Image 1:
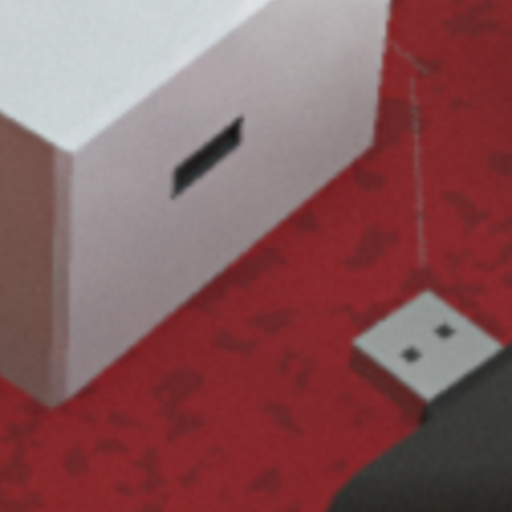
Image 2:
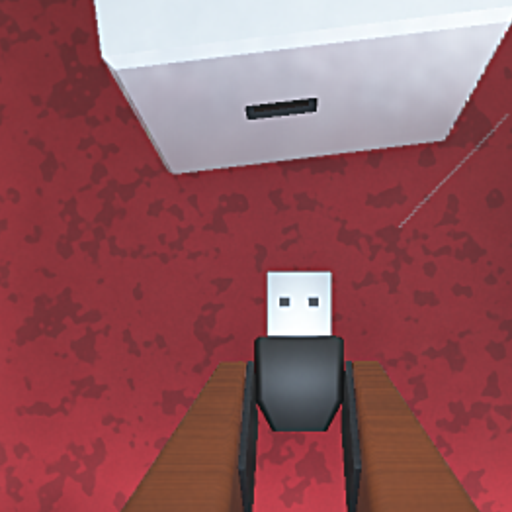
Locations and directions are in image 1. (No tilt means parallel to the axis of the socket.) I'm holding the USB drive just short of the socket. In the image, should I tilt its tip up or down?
Down

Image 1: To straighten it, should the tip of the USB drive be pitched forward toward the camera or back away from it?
The tip should be pitched forward toward the camera.

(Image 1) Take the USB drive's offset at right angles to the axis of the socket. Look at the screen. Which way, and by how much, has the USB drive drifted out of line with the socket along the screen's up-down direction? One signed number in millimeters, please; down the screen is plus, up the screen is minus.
+6.1 mm

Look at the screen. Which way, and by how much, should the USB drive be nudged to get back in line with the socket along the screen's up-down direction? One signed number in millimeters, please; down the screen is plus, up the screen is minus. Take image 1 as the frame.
-6.1 mm

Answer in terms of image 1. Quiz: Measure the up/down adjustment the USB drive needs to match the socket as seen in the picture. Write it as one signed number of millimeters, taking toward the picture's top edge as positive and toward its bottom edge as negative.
+6.1 mm

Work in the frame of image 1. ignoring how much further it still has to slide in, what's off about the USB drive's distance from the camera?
it's too far

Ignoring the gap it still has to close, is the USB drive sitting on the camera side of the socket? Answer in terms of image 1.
No

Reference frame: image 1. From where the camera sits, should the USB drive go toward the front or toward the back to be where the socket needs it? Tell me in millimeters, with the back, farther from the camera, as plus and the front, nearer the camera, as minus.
-6.7 mm
